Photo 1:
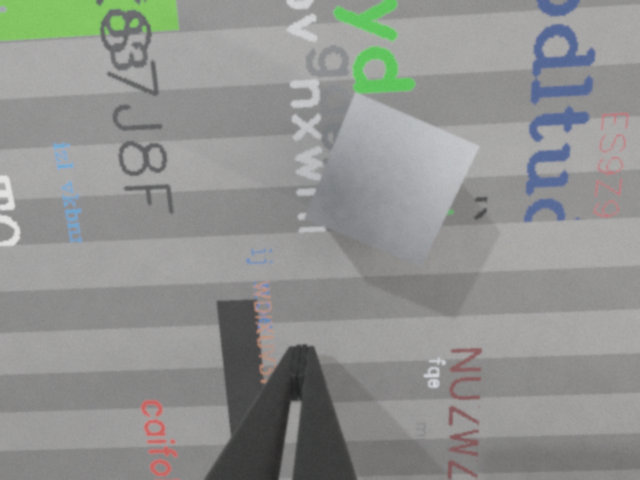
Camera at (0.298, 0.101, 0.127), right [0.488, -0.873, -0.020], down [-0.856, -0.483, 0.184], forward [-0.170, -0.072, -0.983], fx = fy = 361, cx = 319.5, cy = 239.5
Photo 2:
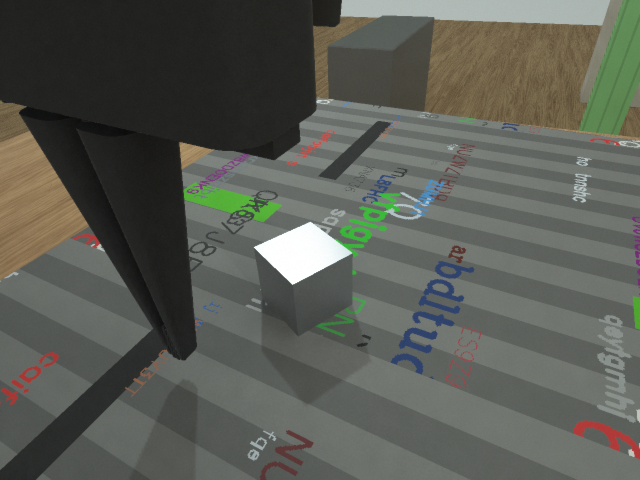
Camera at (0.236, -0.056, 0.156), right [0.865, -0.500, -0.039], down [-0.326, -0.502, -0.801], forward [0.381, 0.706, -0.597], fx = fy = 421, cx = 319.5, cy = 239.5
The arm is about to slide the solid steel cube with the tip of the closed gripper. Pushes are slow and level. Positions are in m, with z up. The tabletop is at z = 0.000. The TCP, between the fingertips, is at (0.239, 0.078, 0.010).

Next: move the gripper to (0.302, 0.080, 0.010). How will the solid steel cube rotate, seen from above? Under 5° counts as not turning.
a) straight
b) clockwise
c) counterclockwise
c

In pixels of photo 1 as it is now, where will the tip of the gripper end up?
(390, 192)

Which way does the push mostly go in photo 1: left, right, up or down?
up
